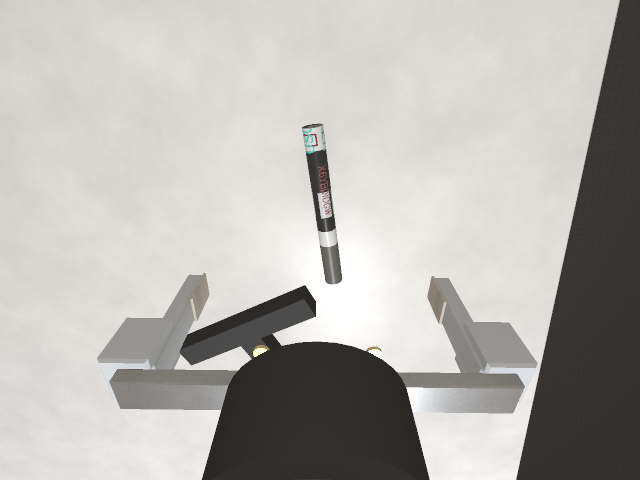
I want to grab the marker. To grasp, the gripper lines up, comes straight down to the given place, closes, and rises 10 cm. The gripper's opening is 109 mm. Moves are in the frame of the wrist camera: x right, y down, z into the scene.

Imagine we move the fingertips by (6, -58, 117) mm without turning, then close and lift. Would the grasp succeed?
Yes.

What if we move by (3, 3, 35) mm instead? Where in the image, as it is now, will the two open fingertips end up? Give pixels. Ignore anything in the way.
(231, 282) and (415, 284)

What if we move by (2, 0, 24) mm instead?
(224, 278) and (418, 280)

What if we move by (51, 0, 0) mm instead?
(311, 283) and (532, 286)

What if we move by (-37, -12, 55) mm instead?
(178, 254) and (345, 256)

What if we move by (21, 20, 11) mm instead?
(255, 320) and (462, 322)

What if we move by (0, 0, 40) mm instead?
(229, 275) and (408, 277)

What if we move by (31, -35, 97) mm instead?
(289, 223) and (429, 224)

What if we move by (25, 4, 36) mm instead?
(270, 283) and (451, 285)
